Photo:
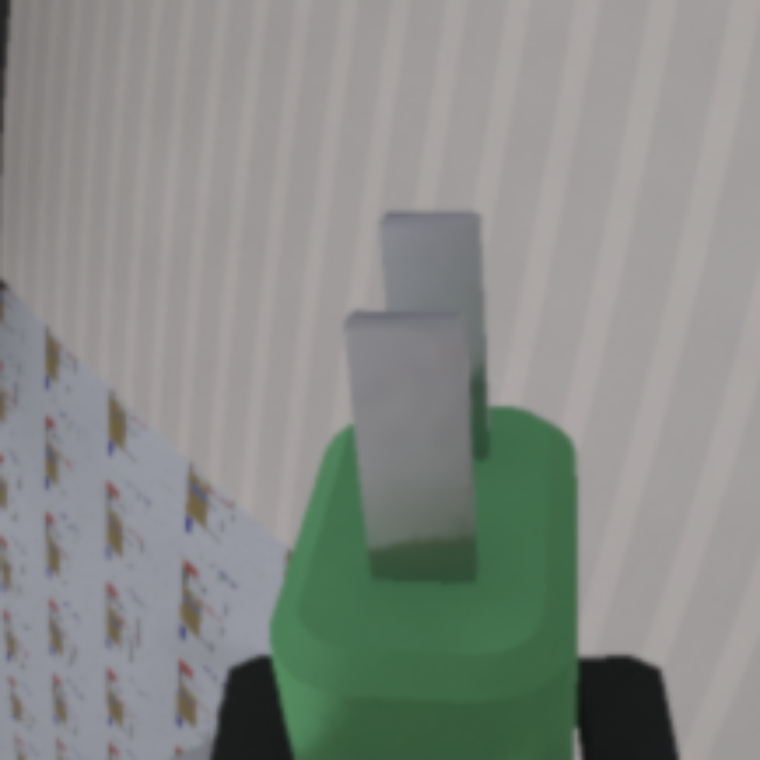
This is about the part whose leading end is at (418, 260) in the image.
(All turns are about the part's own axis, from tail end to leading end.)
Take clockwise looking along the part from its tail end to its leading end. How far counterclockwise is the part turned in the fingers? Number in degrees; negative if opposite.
+5
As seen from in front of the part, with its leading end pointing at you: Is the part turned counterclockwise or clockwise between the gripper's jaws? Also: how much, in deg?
clockwise, 5 deg
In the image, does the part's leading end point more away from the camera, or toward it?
toward
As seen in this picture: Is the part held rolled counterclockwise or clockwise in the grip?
clockwise
